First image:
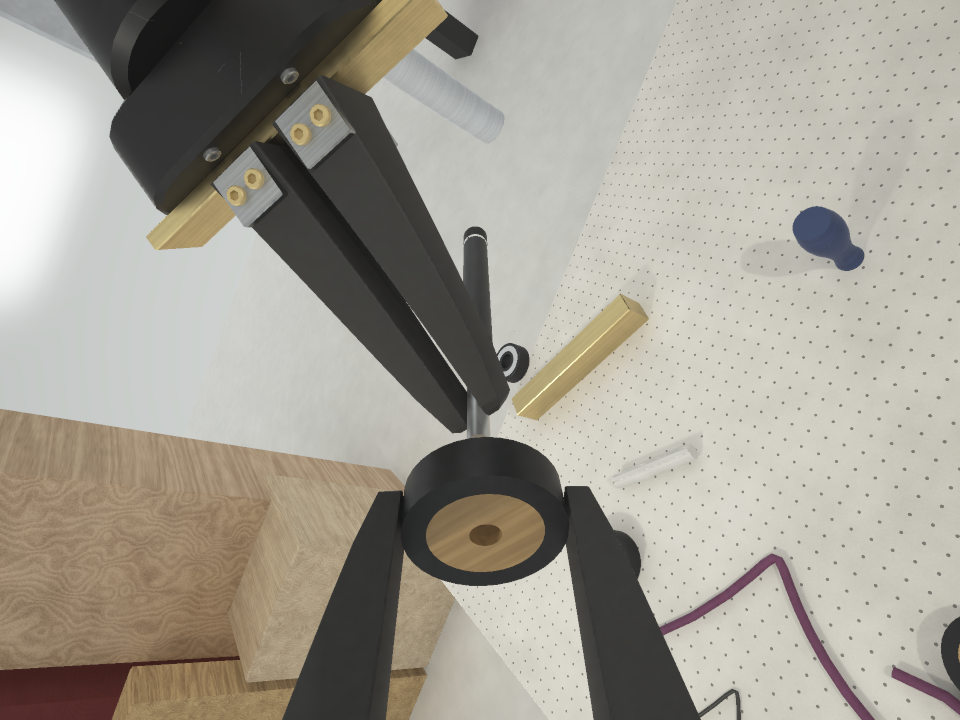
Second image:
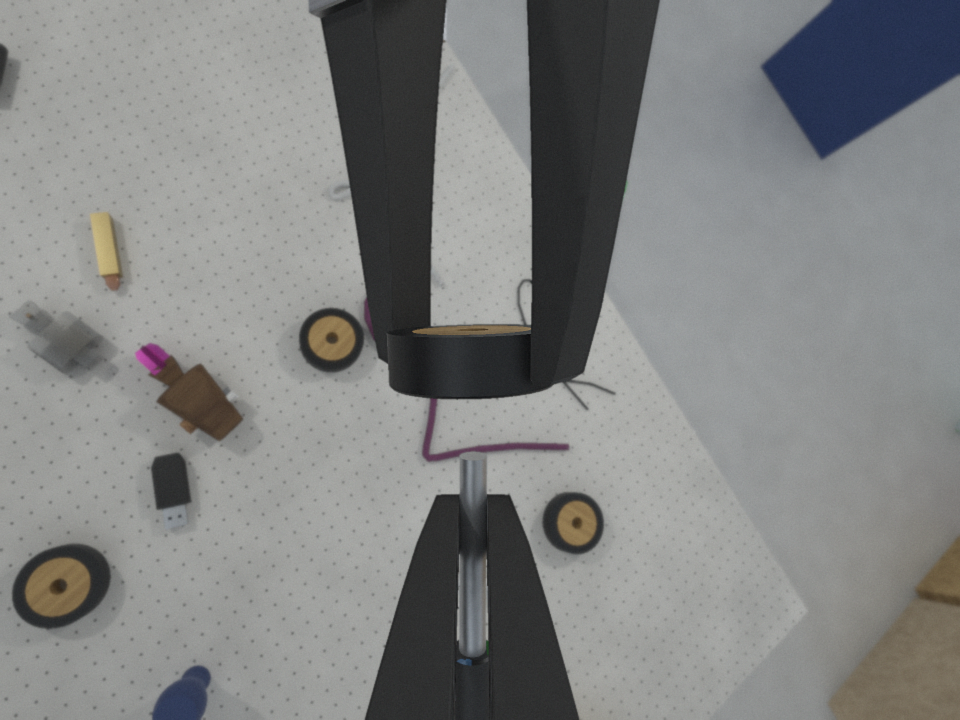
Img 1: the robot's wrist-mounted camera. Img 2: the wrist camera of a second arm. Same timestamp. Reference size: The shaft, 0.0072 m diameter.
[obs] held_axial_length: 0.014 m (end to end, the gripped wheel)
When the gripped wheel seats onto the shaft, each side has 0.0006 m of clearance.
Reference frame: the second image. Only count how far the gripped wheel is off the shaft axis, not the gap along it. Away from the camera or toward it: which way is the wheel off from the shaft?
away
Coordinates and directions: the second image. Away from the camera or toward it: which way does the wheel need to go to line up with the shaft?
toward
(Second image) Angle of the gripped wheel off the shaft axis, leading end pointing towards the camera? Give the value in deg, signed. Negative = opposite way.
1
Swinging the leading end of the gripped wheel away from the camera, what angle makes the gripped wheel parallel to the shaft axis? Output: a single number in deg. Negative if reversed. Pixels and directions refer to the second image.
1
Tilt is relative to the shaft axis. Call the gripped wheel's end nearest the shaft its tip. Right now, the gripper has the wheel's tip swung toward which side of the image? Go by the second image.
Right
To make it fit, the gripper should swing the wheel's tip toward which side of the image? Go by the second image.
Left
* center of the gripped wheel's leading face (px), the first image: (482, 493)
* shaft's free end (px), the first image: (478, 443)
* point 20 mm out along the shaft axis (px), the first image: (479, 495)
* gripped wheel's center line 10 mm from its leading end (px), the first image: (484, 523)
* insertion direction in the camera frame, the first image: [-0.02, -0.56, 0.83]
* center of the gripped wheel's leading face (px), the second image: (473, 383)
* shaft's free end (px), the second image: (473, 456)
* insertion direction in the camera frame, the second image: [-0.01, 0.99, 0.13]
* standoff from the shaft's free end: 18.6 mm
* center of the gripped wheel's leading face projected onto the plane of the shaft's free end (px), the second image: (473, 454)
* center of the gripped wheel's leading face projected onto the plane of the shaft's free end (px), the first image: (481, 445)
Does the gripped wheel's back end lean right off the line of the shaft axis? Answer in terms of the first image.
yes
